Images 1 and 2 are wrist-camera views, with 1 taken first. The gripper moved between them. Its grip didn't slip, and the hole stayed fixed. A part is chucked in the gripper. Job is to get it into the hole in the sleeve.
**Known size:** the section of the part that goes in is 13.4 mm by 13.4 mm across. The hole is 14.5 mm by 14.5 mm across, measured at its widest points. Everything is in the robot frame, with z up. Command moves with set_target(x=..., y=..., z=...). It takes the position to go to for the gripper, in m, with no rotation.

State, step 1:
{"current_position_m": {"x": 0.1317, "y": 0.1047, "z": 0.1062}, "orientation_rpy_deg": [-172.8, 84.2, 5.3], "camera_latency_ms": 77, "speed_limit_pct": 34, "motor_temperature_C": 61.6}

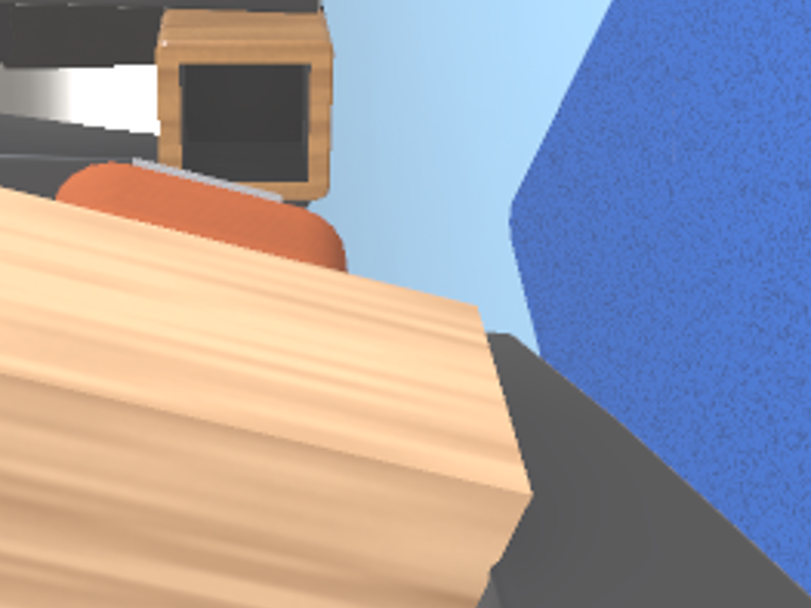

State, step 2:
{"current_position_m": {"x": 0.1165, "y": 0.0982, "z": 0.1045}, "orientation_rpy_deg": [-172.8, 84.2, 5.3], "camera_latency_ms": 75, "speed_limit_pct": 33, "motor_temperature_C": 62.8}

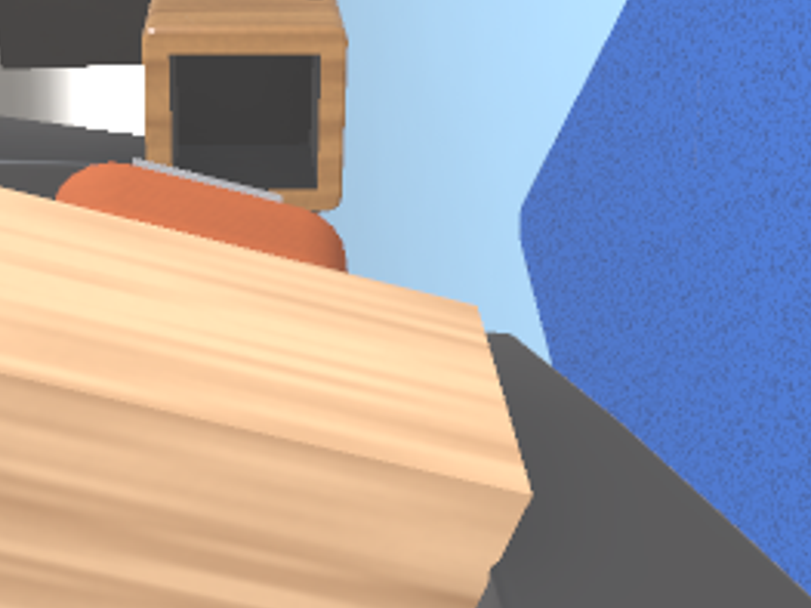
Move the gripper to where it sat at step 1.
set_target(x=0.1317, y=0.1047, z=0.1062)

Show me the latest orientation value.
[-172.8, 84.2, 5.3]
